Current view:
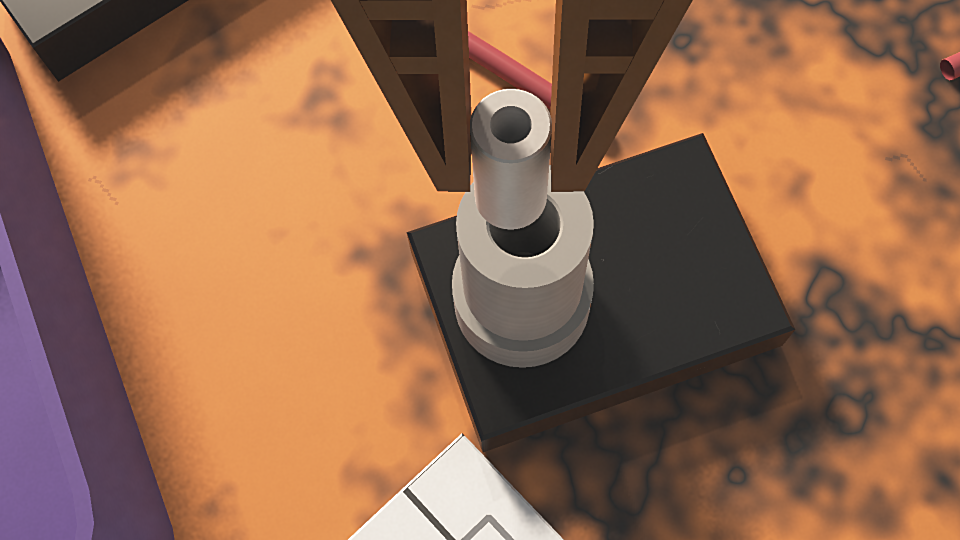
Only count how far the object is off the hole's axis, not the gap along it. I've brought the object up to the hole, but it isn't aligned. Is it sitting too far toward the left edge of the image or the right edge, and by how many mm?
The left edge, 2 mm
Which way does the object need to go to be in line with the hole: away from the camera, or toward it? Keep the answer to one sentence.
It needs to go away from the camera.
